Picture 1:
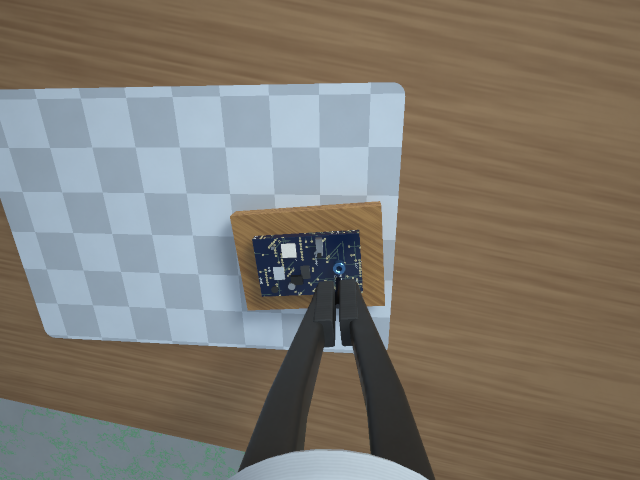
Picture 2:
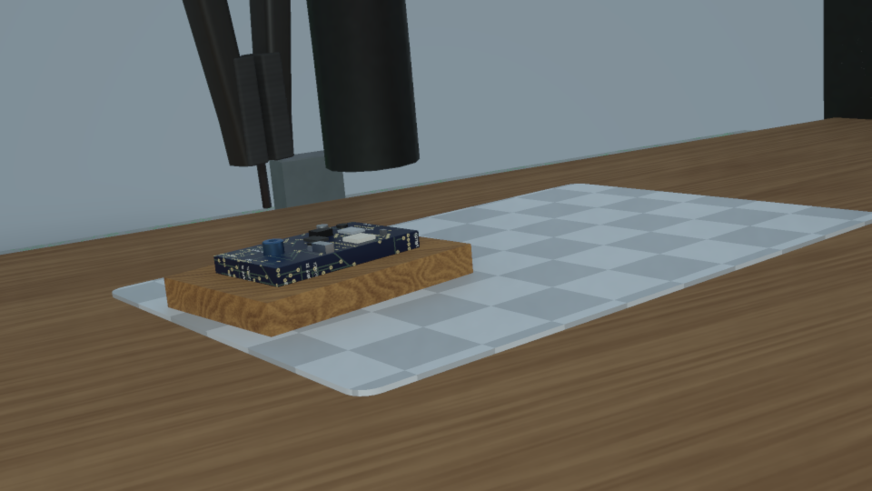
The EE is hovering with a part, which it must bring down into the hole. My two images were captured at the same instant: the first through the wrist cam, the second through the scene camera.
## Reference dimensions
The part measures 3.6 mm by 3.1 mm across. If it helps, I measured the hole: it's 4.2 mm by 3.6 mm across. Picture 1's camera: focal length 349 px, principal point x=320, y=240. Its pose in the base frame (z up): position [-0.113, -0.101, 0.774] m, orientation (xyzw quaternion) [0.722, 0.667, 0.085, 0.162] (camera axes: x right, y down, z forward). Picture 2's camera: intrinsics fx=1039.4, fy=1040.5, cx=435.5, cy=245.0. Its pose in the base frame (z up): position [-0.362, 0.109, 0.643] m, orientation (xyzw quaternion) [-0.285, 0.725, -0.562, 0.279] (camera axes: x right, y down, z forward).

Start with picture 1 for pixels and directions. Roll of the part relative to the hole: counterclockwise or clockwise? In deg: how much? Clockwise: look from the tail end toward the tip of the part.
Hard to tell from this view: probably between 13.0° clockwise and 35.0° counterclockwise. I'd look again from closer, or from another side.

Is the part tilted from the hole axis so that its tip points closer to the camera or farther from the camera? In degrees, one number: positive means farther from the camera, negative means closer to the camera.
0.9

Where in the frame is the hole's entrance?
x=339, y=269

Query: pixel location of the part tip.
x=338, y=279

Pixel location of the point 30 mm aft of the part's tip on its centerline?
x=337, y=303

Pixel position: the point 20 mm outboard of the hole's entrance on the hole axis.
x=337, y=282

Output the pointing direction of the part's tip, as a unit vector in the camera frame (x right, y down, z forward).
[0.06, -0.34, 0.94]

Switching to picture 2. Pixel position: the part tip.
x=267, y=207

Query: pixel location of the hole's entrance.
x=272, y=240

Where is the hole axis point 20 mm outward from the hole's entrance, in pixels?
x=266, y=191

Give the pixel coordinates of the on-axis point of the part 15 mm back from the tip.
x=262, y=170

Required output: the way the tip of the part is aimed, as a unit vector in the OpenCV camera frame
[0.10, 0.96, 0.25]

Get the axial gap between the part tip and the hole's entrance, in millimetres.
13.4 mm

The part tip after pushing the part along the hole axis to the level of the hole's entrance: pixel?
x=271, y=240

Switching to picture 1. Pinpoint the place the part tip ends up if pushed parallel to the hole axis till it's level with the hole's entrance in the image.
x=339, y=270

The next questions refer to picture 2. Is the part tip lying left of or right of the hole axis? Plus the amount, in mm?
left, 0.4 mm

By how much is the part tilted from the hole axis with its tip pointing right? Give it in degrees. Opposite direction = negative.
1.5
